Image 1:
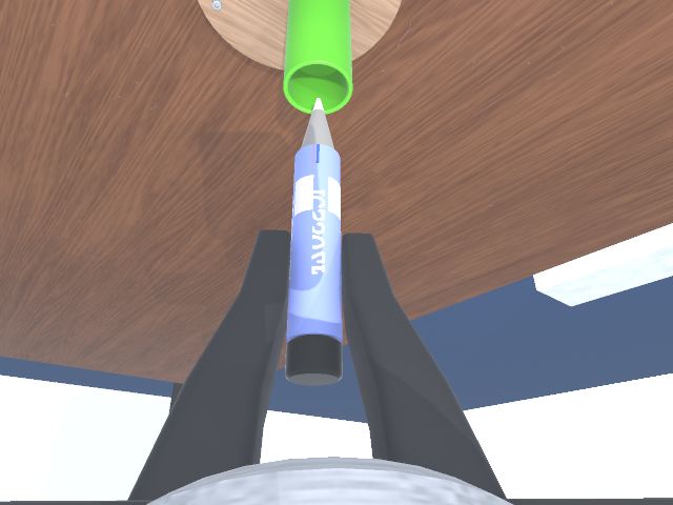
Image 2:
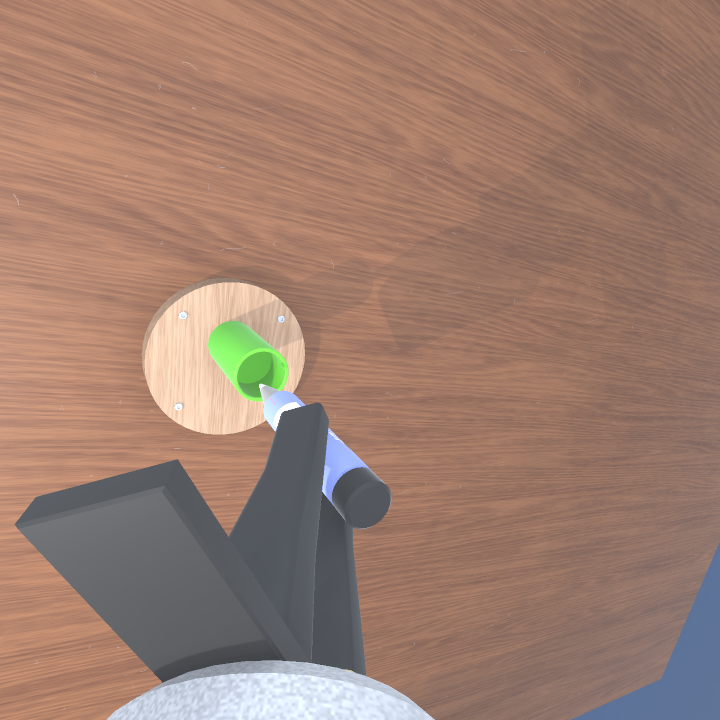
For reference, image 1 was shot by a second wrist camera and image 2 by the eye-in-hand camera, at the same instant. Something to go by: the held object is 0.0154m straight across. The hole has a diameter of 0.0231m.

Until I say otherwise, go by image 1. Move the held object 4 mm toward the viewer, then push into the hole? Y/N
No. That move goes the wrong way. Shift the held object 4 mm away from the viewer. Then slide it straight in.
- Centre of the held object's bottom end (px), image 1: (318, 99)
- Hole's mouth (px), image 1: (317, 90)
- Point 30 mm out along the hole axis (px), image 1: (316, 150)
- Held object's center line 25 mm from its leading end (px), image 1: (317, 151)
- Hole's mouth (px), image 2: (262, 375)
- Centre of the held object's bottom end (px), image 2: (260, 385)
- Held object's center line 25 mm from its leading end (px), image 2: (278, 405)
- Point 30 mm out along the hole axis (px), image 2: (283, 397)
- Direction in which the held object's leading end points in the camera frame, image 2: [-0.47, -0.29, 0.83]
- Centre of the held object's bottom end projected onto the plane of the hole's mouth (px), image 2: (255, 378)
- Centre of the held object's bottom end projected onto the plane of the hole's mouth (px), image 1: (318, 82)
